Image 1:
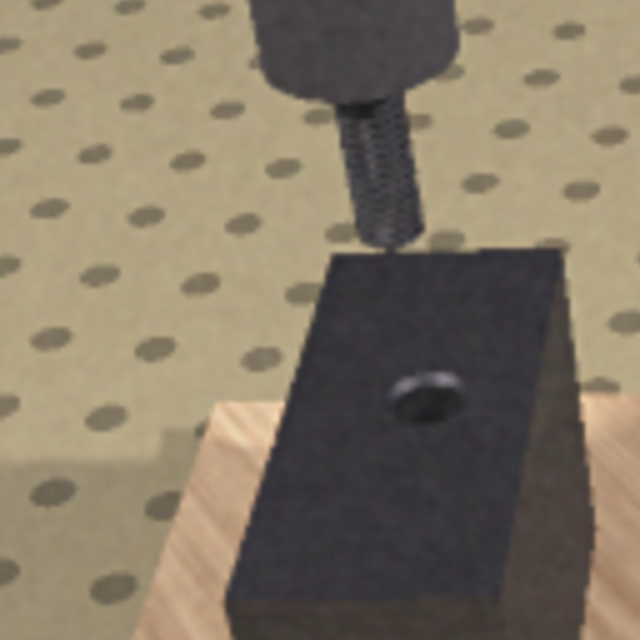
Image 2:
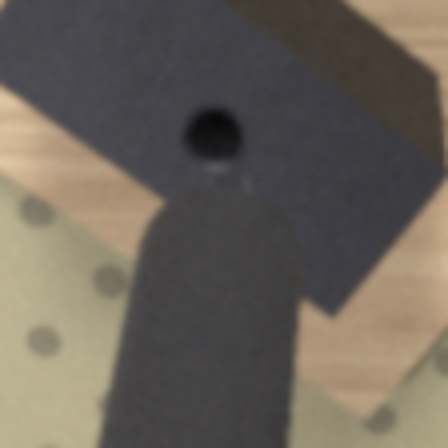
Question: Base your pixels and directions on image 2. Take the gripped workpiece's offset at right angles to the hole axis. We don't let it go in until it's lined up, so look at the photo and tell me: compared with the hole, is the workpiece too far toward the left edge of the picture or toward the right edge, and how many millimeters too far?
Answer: Toward the right edge, 3.4 mm

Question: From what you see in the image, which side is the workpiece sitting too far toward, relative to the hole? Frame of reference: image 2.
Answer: The right

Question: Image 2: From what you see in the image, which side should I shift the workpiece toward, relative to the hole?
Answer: The left
